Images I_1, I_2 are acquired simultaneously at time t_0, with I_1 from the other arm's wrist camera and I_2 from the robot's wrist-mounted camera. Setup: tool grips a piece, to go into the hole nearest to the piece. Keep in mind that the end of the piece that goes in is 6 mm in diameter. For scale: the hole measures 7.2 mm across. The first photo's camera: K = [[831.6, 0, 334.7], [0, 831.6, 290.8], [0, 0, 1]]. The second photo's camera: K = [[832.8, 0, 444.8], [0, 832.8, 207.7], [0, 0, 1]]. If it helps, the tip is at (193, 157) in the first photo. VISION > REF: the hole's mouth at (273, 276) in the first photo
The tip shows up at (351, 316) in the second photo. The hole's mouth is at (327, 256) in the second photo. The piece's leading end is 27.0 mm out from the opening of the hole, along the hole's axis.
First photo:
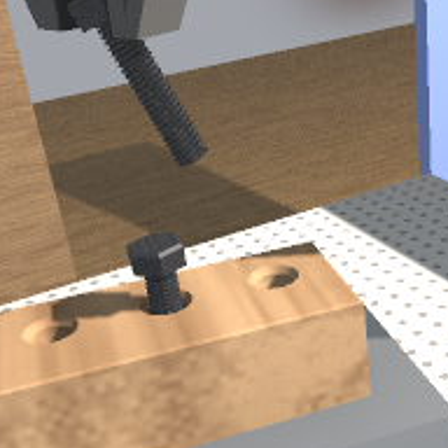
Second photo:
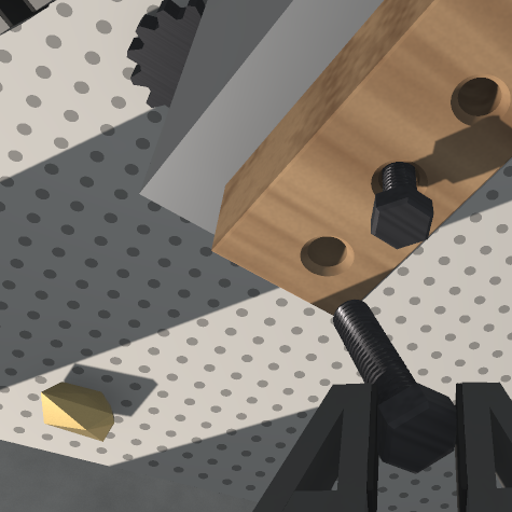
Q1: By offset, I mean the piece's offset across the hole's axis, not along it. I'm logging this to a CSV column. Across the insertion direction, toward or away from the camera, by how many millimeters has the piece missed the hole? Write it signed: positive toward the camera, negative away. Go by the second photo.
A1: 11

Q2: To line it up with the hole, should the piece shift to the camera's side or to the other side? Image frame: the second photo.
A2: the other side

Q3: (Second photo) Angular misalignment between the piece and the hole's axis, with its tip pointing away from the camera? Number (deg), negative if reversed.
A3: +13

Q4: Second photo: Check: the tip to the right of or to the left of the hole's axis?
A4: Right

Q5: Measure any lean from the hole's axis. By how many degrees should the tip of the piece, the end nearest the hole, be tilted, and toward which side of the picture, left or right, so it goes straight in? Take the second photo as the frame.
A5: 17° to the right

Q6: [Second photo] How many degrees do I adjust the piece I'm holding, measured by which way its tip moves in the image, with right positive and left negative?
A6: 17°
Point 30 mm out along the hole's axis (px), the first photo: (253, 123)
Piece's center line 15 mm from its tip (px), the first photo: (145, 77)
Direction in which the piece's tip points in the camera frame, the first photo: [0.43, 0.78, 0.45]
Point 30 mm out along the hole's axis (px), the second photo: (321, 382)
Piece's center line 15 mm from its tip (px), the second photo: (383, 372)
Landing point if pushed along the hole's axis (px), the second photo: (352, 206)
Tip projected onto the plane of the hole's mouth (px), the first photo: (217, 298)
